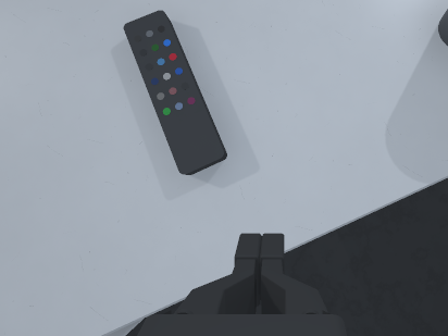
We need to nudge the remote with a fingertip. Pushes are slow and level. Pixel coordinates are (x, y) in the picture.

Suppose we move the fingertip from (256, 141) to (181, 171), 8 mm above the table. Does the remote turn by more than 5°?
Yes.
